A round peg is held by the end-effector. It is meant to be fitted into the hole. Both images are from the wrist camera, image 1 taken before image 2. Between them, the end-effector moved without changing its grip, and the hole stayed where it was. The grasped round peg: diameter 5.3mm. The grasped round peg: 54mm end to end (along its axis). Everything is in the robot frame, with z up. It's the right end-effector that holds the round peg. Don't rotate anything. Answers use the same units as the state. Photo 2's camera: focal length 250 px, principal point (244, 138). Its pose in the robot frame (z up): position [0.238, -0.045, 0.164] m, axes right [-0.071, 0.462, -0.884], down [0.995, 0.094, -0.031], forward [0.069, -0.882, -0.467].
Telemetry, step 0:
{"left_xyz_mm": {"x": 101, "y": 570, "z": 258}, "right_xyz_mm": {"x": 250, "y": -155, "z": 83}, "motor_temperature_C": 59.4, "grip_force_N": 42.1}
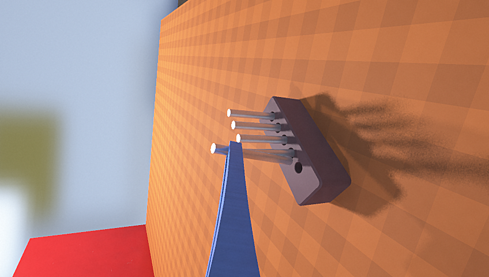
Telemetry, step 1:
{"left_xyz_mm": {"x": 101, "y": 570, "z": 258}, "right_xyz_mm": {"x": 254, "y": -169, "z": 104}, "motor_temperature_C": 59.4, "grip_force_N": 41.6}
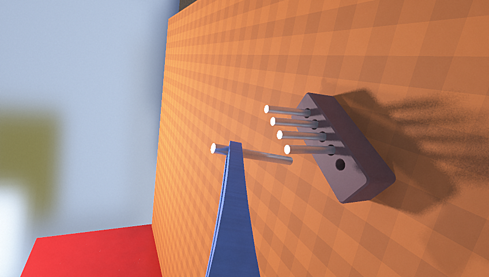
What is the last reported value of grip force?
41.6 N
